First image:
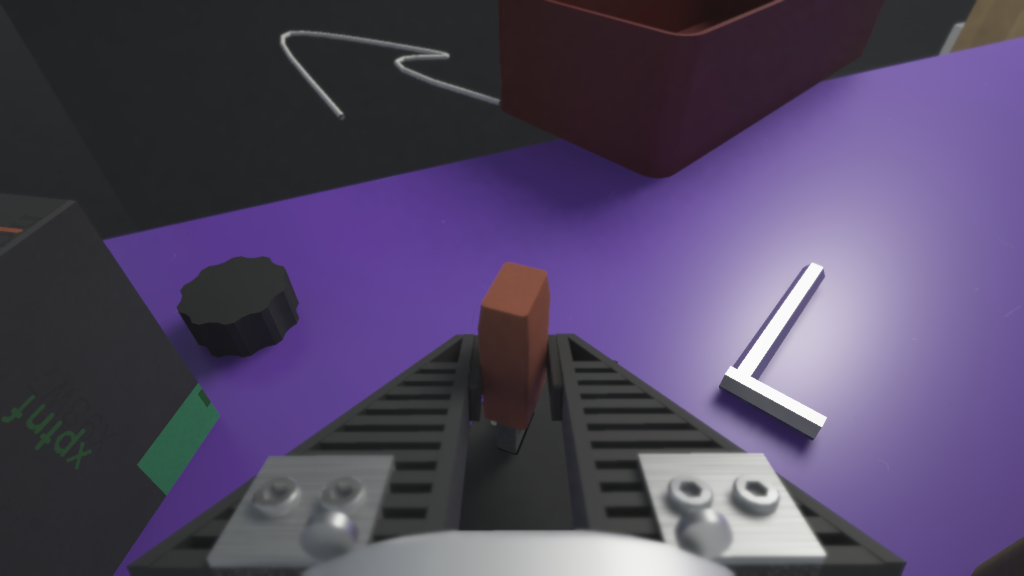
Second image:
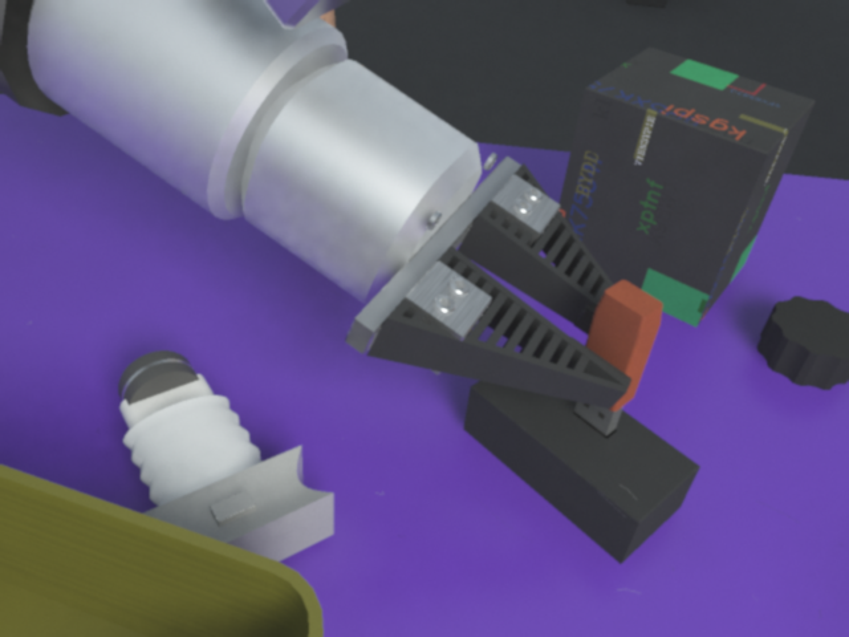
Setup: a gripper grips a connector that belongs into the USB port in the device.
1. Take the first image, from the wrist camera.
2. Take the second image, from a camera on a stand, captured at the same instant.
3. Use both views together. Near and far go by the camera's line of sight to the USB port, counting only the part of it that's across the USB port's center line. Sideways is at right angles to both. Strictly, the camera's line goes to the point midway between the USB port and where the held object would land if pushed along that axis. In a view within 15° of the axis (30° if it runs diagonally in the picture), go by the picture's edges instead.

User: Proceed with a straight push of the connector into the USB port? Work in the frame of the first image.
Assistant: Yes. It's lined up and straight, so push it straight in.
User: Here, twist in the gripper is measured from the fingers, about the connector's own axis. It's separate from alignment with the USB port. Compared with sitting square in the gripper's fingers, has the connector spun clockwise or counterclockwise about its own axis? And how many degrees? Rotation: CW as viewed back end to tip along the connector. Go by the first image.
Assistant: 20° clockwise
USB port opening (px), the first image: [516, 429]
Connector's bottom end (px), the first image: [515, 429]
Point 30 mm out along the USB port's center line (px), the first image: [515, 345]
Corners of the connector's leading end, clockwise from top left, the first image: [515, 406], [532, 411], [515, 454], [497, 447]
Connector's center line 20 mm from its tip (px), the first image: [515, 376]
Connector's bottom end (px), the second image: [594, 419]
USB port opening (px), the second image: [594, 421]
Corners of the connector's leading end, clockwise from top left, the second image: [573, 411], [583, 404], [615, 428], [606, 436]
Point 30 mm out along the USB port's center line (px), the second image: [620, 345]
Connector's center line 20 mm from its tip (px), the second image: [610, 370]
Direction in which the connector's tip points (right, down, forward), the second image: [-0.07, 0.75, 0.65]
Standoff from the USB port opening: 0.4 mm
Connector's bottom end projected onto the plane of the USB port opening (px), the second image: [594, 420]
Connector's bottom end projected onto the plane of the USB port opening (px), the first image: [515, 430]
